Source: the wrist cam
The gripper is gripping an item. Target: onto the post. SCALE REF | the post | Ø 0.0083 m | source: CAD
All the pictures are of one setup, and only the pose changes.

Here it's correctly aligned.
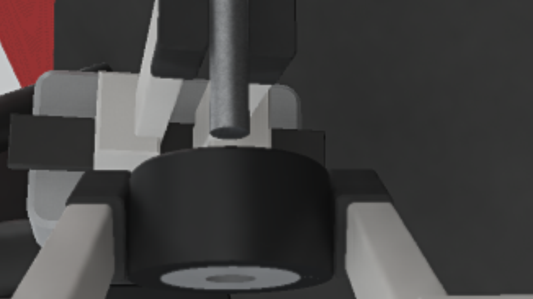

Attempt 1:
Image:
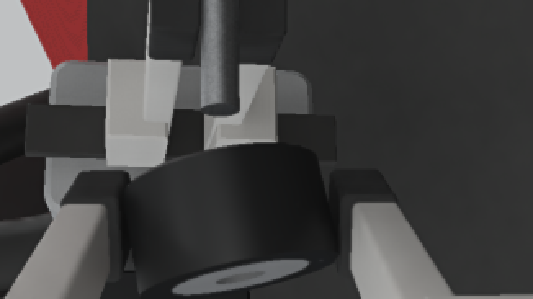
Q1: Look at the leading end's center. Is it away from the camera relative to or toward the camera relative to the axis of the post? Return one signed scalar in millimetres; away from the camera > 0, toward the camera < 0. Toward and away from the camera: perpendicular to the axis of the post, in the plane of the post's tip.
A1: -3.4
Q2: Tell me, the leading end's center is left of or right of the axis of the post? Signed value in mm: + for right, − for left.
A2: -0.1
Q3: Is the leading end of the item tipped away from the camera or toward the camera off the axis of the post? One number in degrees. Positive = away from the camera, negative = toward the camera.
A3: 0

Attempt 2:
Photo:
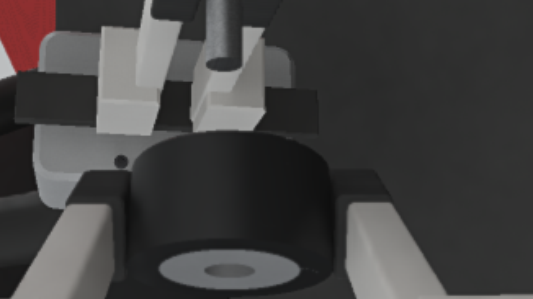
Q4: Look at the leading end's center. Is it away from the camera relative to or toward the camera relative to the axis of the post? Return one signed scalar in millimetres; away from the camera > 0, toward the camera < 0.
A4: -7.9
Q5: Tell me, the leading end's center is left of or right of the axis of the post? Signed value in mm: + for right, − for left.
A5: 1.3
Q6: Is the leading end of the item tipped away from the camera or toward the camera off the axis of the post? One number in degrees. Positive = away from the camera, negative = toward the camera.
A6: 6
